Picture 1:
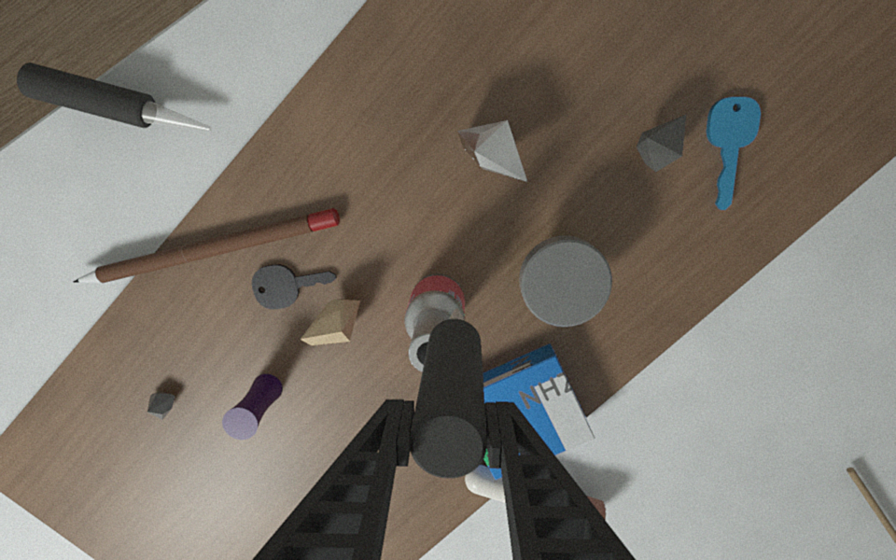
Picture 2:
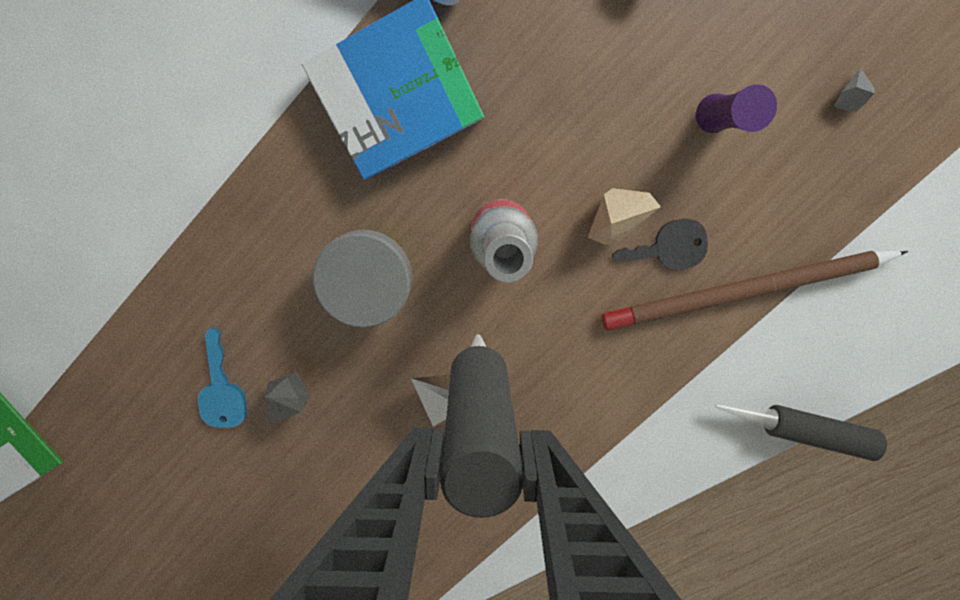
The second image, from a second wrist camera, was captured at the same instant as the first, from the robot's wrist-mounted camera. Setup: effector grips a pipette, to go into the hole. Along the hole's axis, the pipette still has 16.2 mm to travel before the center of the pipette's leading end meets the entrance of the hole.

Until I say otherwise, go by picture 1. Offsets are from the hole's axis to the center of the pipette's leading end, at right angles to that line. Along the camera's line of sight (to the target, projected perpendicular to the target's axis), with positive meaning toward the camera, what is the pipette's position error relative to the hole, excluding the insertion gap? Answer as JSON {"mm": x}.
{"mm": 24.5}
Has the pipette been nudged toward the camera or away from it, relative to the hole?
Toward it
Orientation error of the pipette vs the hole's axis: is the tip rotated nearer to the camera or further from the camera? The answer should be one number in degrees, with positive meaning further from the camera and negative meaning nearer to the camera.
0
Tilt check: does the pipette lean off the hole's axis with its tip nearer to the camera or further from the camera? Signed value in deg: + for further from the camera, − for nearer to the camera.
0
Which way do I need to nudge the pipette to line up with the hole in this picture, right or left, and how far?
Left, 8.6 mm
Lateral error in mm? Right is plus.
8.6 mm
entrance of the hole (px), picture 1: (430, 354)
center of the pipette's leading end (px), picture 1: (456, 311)
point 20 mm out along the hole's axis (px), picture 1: (426, 375)
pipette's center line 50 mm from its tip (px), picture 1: (452, 370)
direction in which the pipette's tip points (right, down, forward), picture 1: [0.04, -0.26, 0.96]
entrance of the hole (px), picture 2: (508, 259)
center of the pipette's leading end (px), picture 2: (477, 337)
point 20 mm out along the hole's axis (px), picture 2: (511, 271)
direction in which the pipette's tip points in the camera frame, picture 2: [-0.01, -0.26, 0.97]
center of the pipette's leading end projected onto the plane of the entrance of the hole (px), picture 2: (478, 322)
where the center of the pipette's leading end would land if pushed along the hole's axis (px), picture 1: (457, 298)
